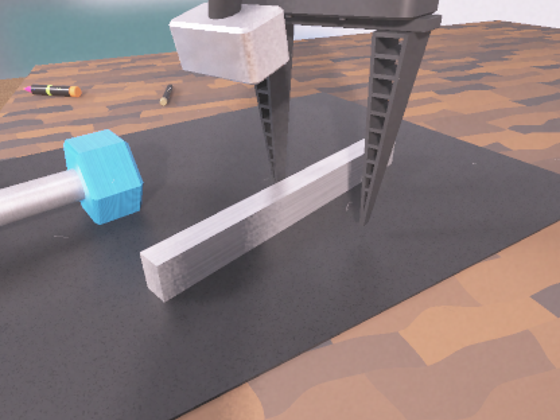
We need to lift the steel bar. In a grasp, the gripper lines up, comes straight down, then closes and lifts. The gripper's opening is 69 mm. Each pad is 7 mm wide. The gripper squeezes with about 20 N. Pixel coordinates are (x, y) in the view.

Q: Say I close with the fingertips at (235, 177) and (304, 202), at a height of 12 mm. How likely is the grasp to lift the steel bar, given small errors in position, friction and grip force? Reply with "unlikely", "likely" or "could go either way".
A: could go either way
